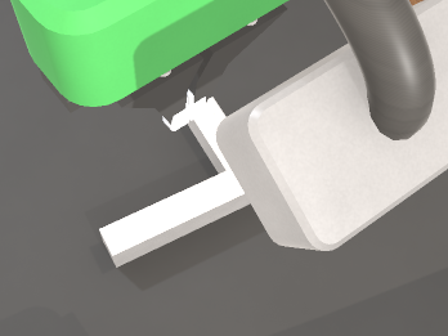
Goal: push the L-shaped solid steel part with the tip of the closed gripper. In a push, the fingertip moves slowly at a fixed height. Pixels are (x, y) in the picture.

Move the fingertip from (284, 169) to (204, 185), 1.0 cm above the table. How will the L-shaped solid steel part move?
It slides along with almost no turn.
